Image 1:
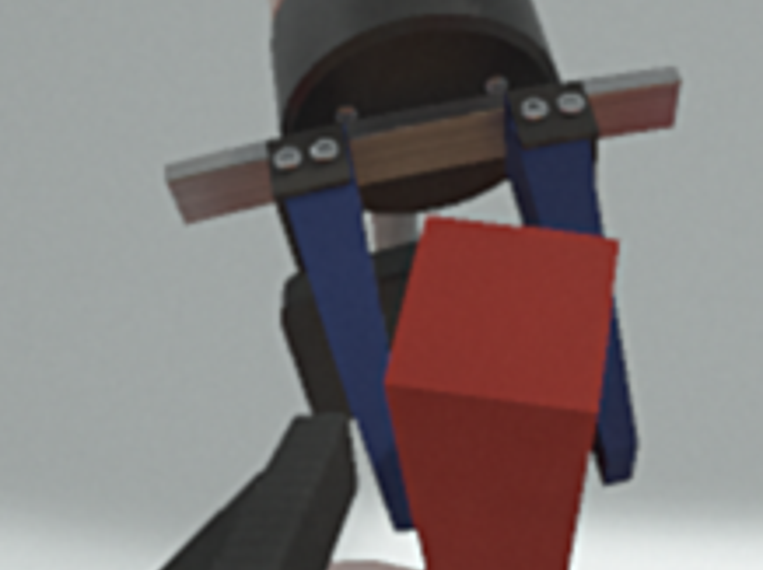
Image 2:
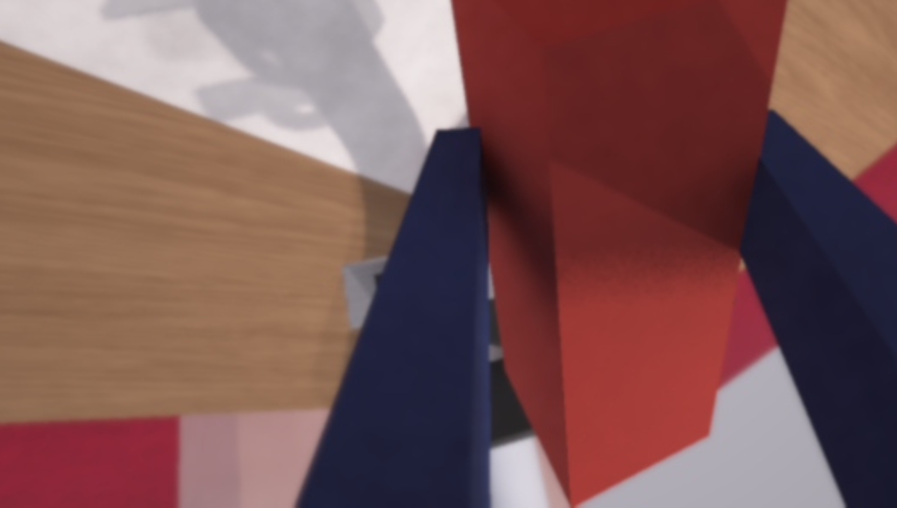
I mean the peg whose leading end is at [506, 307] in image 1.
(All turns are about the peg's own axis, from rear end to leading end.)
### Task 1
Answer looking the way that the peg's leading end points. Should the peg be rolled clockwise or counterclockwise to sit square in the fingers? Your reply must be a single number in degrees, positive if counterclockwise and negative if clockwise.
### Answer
-21.8
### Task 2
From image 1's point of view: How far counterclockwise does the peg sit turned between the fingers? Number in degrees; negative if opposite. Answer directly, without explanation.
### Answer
-21.8
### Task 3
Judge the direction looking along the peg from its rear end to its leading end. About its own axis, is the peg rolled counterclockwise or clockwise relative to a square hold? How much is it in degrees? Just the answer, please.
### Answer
21.8 deg counterclockwise
